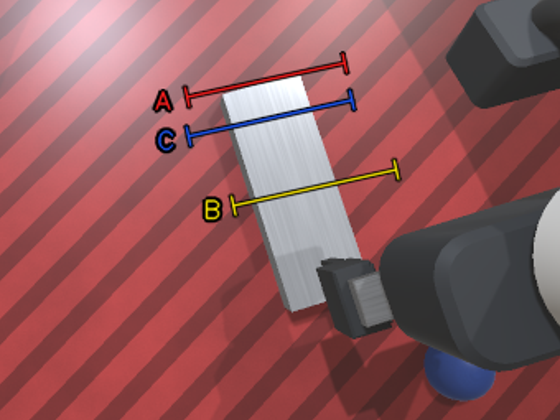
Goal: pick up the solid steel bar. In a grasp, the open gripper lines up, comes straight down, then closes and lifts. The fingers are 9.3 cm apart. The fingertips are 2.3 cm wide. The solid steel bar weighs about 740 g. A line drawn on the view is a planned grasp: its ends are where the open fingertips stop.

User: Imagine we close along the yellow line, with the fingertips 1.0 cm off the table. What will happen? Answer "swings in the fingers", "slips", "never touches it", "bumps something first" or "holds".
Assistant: holds
